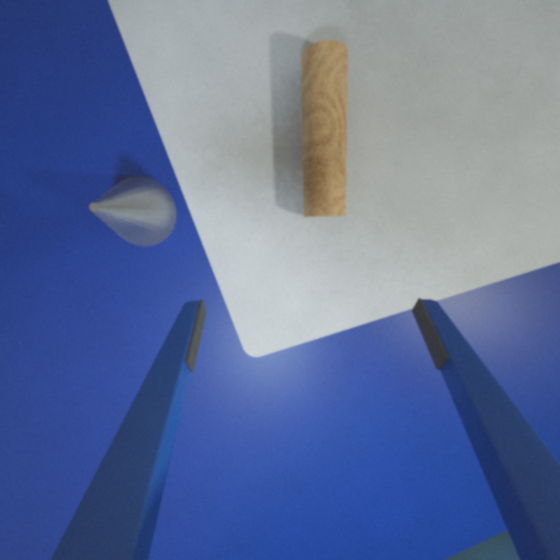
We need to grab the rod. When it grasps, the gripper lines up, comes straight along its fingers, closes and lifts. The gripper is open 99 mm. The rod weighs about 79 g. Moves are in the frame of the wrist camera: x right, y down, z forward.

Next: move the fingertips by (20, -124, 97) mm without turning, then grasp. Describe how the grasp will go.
It's held firmly, and lifts cleanly.
